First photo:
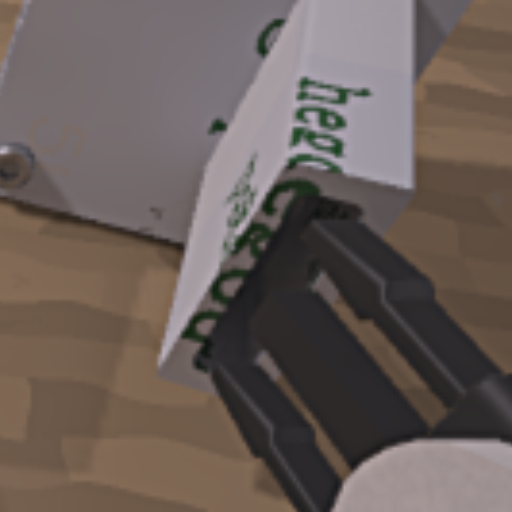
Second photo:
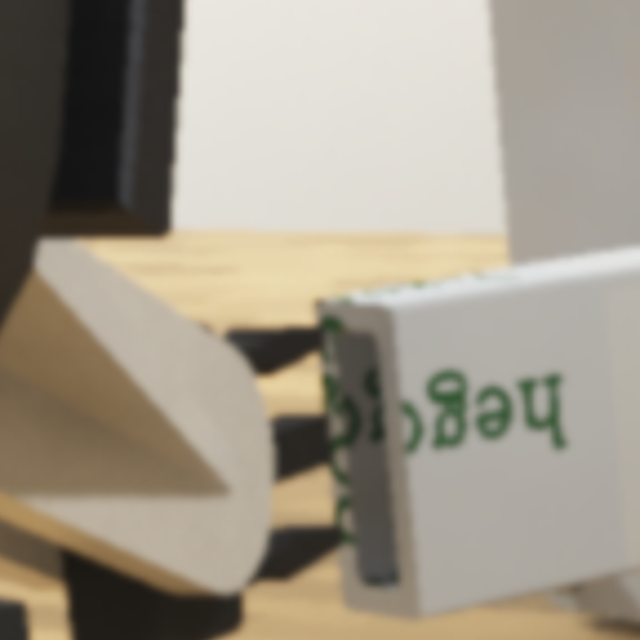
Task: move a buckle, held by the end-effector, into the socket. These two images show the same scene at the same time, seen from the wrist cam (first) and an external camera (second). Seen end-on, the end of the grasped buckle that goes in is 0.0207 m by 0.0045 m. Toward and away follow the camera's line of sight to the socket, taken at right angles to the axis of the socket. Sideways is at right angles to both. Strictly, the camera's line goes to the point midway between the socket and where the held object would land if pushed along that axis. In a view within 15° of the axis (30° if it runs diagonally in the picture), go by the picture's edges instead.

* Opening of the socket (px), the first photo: [269, 295]
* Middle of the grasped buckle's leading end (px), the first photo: [279, 304]
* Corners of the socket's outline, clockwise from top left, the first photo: [300, 190], [370, 207], [243, 384], [186, 367]
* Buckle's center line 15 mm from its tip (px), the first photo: [361, 411]
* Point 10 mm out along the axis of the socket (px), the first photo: [261, 352]
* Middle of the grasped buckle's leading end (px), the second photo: [309, 437]
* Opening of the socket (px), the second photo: [367, 460]
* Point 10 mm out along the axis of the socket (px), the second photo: [273, 478]
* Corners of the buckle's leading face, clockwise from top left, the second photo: [274, 325], [324, 325], [343, 548], [293, 548]
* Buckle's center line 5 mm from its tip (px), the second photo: [285, 446]
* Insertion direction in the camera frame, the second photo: [0.67, -0.27, 0.69]
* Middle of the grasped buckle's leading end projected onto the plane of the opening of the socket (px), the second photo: [363, 427]
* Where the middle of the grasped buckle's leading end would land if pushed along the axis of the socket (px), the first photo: [283, 271]

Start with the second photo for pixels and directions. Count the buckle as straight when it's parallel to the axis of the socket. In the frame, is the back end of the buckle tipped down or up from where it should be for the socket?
down

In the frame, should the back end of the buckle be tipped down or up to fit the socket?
up

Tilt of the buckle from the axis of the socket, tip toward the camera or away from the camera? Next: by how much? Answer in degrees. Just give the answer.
Away, 29°

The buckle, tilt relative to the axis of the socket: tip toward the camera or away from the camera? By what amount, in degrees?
Away, 29°

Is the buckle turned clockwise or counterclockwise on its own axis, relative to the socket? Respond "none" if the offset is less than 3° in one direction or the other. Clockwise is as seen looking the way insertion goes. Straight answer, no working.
none

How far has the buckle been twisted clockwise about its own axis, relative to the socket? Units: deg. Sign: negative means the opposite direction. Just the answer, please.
0
